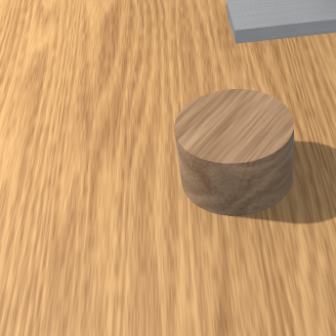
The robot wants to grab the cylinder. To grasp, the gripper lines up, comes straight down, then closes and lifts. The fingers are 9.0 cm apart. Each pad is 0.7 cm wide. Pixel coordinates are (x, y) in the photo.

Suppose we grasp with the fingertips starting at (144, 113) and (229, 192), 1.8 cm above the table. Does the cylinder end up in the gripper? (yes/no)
no
